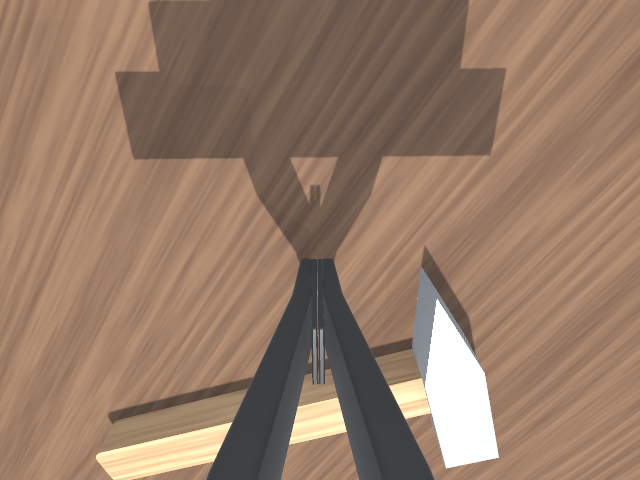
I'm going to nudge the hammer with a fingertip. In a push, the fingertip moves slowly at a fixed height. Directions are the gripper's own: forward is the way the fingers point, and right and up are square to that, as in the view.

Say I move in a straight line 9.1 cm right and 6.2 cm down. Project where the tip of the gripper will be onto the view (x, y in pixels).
(529, 402)

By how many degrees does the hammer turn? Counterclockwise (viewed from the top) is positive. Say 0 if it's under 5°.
-59

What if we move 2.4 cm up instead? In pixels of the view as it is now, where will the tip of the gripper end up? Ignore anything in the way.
(316, 222)
